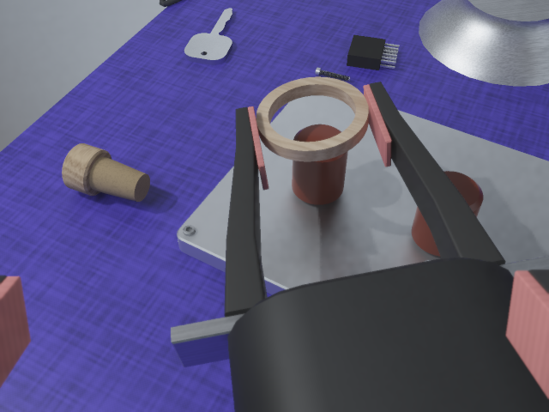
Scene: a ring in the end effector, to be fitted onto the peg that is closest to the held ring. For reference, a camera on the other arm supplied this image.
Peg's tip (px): (321, 139)
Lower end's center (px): (312, 123)
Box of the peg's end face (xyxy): [297, 124, 344, 155]
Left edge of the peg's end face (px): (297, 138)
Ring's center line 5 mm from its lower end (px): (311, 113)
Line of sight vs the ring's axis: 49°
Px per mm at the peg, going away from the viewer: 1.5
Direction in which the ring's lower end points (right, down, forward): [0.12, 0.66, 0.74]
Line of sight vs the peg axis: 48°
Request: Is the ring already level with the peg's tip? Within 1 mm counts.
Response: No
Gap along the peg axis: 13.5 mm
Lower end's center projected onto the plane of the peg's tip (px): (311, 146)
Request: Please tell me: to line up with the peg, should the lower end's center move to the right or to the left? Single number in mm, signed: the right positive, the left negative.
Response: 4.1
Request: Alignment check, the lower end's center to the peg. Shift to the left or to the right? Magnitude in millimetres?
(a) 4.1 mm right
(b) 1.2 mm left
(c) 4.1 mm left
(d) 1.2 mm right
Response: a
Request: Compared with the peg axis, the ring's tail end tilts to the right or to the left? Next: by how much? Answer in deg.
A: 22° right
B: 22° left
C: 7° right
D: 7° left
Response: D
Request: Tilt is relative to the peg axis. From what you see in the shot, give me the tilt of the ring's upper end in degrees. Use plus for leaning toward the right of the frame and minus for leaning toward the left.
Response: -7°
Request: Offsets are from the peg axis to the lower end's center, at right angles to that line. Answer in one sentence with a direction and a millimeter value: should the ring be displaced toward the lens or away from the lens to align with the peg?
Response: It should be displaced 5.1 mm away from the lens.
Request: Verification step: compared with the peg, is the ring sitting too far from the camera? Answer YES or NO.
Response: NO
